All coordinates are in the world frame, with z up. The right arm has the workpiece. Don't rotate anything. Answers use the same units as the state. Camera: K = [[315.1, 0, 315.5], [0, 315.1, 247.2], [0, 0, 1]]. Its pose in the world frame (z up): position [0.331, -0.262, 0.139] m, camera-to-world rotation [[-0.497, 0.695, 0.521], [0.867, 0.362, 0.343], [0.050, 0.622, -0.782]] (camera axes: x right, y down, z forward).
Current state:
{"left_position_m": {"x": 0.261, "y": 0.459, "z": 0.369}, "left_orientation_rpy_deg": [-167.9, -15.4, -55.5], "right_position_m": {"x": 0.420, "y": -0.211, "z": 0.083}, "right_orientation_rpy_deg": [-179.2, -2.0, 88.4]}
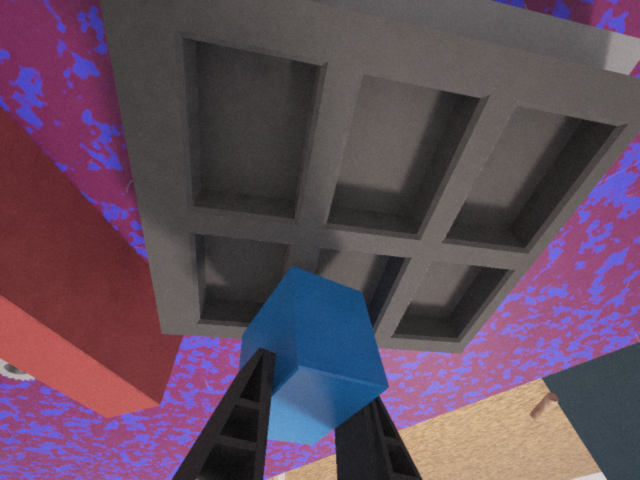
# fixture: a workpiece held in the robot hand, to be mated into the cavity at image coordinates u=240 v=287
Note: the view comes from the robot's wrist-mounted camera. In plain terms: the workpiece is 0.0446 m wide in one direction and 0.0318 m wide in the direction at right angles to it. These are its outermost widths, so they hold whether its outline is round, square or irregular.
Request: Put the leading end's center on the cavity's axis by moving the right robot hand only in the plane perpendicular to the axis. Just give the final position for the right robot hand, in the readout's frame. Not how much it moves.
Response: {"x": 0.418, "y": -0.238, "z": 0.083}
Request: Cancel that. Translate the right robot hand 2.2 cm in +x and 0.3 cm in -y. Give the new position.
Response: {"x": 0.442, "y": -0.214, "z": 0.083}
